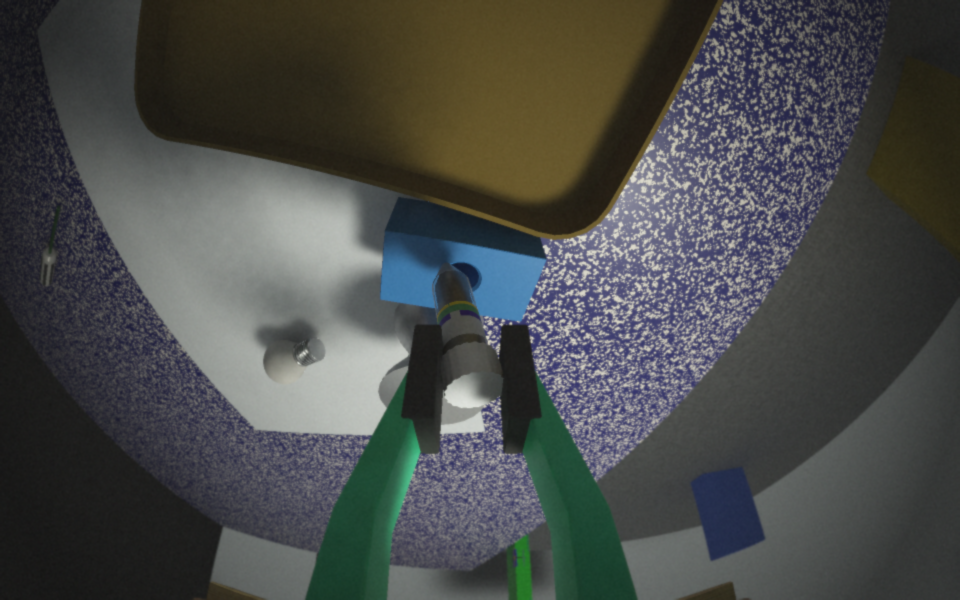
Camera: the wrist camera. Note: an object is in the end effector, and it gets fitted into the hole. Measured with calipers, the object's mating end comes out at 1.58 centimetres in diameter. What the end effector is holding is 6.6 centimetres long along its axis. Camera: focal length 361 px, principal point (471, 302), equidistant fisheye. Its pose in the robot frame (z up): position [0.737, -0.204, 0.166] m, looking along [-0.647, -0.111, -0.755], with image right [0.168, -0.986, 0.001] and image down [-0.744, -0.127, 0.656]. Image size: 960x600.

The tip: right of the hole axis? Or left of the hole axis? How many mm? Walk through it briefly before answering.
Tip at (446, 266), hole at (460, 278)
Gap along the axis ≈ 1.5 mm
Pushed straight in, it lands at (446, 264)
Its miss has a component of 15.5 px left
Scale that way ≈ 2.22 px/mm
Offset = 15.5 / 2.22 = 7.0 mm
So: Left, 7.0 mm
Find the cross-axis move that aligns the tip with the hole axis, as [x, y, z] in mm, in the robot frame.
[-7.0, -7.6, 0.0]
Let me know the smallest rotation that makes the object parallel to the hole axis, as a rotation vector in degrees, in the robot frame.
[-11, -1, 0]
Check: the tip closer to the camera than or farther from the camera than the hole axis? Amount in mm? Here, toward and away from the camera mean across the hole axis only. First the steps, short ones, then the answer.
Tip at (446, 266), hole at (460, 278)
Gap along the axis ≈ 1.5 mm
Pushed straight in, it lands at (446, 264)
Its miss has a component of 13.6 px closer to the camera
Scale that way ≈ 1.79 px/mm
Offset = 13.6 / 1.79 = 7.6 mm
So: Closer, 7.6 mm
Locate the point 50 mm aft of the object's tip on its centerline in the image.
(466, 351)
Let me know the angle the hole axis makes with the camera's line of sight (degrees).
37 deg
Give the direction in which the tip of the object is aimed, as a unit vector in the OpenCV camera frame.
[-0.19, -0.65, 0.73]
